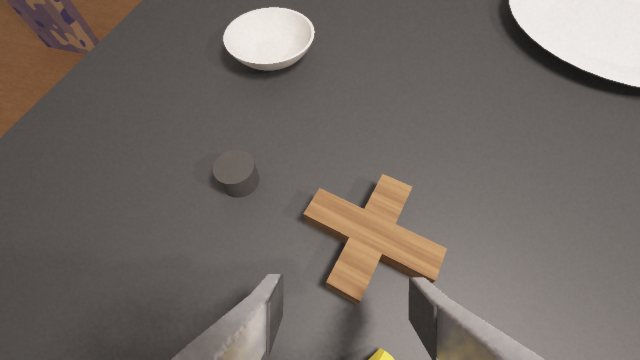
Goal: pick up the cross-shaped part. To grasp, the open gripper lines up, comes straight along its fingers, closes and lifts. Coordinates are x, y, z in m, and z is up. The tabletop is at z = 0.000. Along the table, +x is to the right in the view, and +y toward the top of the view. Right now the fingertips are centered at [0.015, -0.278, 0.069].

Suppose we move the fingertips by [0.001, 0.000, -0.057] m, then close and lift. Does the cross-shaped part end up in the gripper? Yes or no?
No

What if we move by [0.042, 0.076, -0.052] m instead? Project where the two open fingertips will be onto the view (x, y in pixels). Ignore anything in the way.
[349, 206] and [432, 207]
